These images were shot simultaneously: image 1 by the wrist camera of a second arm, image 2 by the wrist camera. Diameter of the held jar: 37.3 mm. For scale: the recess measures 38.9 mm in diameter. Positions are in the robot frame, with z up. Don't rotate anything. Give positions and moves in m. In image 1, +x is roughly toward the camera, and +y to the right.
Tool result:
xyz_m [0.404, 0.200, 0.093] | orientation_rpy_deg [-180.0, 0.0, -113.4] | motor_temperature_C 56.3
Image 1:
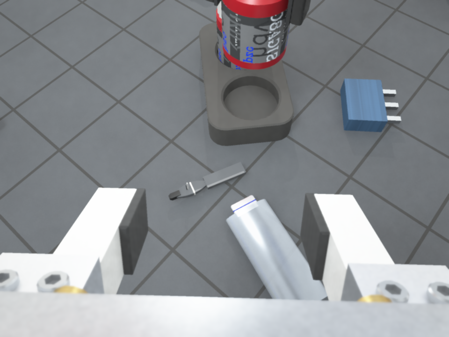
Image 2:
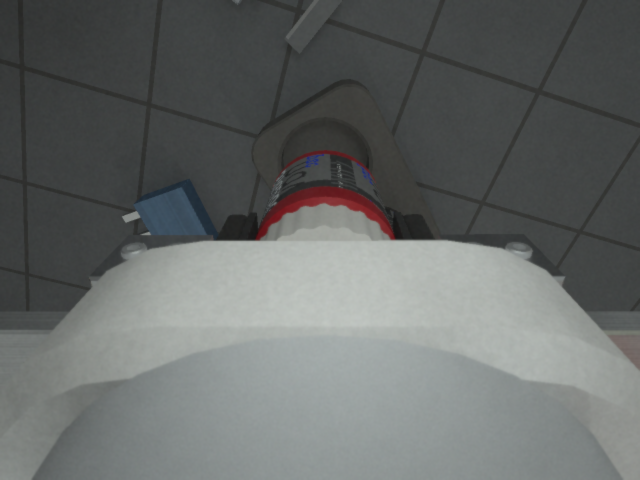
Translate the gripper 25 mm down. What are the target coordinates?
[0.404, 0.200, 0.068]
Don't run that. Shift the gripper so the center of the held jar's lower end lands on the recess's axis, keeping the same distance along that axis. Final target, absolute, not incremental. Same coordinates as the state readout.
[0.404, 0.200, 0.093]
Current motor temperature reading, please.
56.3 C
